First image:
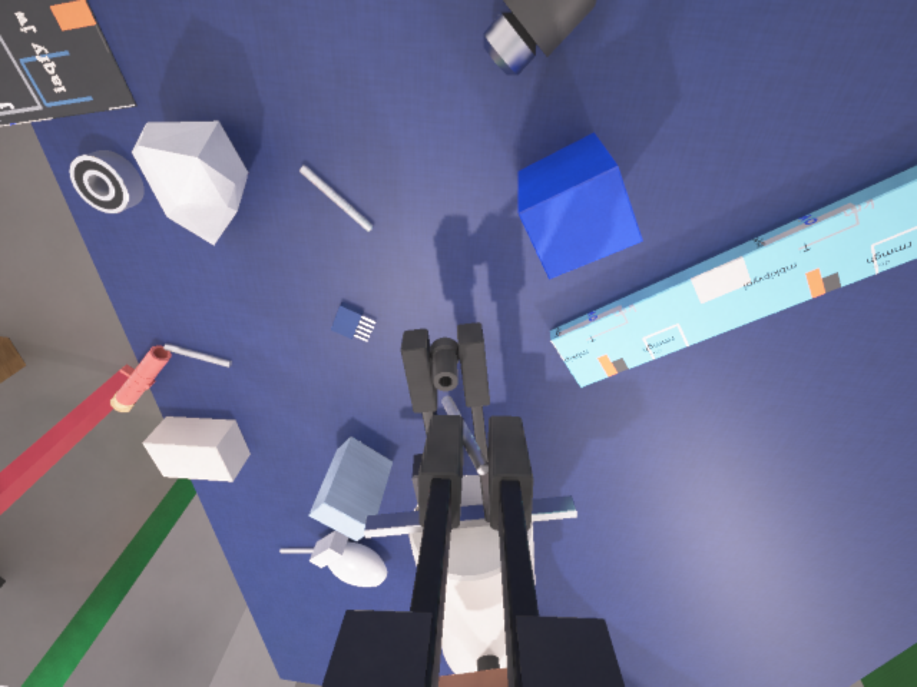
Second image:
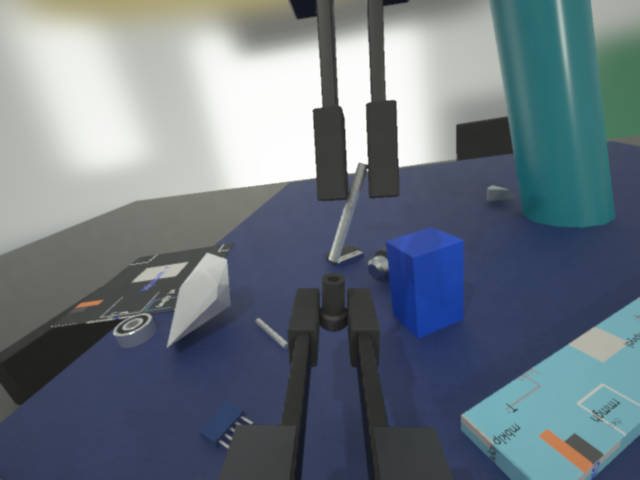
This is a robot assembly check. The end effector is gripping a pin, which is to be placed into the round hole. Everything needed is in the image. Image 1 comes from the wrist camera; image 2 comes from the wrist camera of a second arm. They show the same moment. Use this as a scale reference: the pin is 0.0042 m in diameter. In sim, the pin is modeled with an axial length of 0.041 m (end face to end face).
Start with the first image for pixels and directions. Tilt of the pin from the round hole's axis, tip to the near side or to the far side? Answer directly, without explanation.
far side

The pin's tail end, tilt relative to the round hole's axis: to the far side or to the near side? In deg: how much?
near side, 7.2°

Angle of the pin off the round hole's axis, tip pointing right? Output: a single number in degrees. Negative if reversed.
-15.7

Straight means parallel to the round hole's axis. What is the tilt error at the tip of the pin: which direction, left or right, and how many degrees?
Left, 15.7°

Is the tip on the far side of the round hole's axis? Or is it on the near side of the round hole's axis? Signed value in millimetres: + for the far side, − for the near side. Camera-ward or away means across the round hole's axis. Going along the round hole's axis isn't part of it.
1.6
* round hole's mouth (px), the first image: [445, 381]
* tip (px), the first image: [446, 400]
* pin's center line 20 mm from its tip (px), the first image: [462, 430]
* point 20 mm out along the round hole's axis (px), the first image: [446, 415]
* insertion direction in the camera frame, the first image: [-0.04, -0.56, 0.83]
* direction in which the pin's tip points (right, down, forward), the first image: [-0.31, -0.43, 0.85]
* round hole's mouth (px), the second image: [333, 278]
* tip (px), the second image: [333, 260]
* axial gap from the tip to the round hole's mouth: 9.5 mm
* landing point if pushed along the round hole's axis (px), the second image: [333, 280]
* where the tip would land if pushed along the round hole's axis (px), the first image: [446, 384]

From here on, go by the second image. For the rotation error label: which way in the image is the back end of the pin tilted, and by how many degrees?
Right, 16.3°

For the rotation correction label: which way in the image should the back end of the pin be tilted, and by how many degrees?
Left, 16.3°

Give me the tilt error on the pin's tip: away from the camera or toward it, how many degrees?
Toward the camera, 5.6°

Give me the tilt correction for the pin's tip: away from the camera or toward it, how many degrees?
Away from the camera, 5.6°
